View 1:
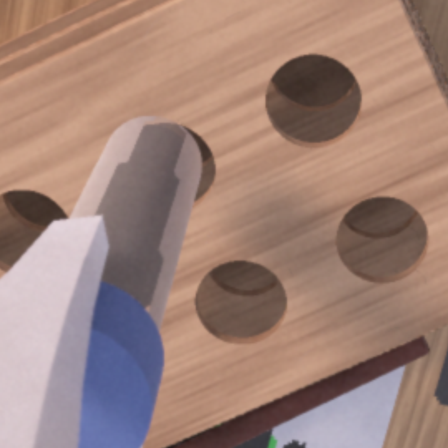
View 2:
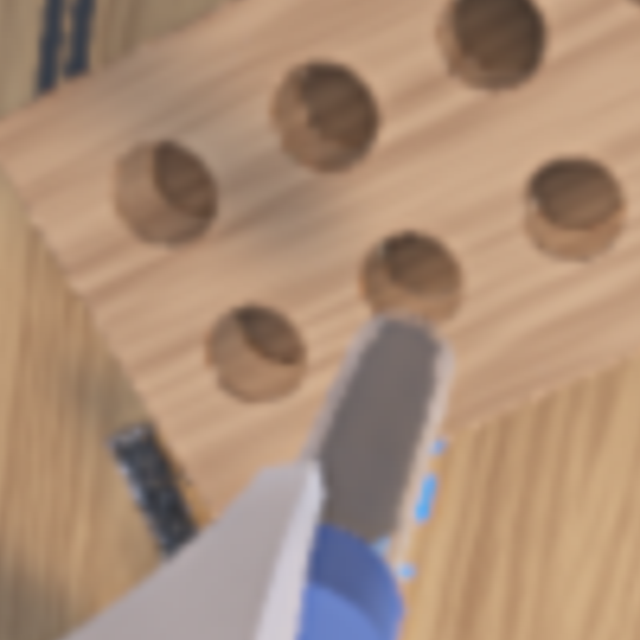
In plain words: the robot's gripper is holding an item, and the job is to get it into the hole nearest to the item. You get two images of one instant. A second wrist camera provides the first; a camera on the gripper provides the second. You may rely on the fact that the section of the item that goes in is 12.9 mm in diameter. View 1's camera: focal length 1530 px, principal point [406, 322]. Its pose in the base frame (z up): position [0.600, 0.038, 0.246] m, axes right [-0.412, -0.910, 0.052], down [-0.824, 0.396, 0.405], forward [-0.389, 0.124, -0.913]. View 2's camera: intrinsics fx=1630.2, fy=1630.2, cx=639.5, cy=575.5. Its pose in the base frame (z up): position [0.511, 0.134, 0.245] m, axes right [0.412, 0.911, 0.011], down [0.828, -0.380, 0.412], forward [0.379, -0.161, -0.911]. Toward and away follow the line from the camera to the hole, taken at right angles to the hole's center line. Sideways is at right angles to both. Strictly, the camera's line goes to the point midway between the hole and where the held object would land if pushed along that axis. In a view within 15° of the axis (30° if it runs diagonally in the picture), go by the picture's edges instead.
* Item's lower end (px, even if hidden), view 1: [153, 161]
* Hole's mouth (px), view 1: [167, 168]
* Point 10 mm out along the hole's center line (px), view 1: [161, 191]
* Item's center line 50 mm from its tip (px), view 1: [102, 296]
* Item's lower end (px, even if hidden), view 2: [402, 359]
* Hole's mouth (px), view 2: [411, 283]
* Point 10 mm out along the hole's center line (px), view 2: [402, 303]
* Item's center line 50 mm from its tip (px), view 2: [340, 529]
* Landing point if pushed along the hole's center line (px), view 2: [415, 327]
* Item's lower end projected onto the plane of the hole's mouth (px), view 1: [163, 129]
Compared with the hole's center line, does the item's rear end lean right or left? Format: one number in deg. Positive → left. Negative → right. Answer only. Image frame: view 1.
+0.8
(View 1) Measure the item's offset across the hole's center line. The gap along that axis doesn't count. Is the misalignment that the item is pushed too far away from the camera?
No
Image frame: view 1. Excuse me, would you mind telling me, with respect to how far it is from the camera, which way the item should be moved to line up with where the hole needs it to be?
Farther from the camera
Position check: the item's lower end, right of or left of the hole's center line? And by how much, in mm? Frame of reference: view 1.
Left, 2 mm
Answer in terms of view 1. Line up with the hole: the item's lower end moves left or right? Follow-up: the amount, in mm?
Right, 2 mm
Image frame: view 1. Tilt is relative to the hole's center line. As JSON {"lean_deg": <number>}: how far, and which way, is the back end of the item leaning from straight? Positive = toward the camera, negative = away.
{"lean_deg": 1.9}
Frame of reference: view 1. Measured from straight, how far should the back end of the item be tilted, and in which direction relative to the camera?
1.9°, away from the camera
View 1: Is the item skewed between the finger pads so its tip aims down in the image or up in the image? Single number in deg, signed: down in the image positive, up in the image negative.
+2.1
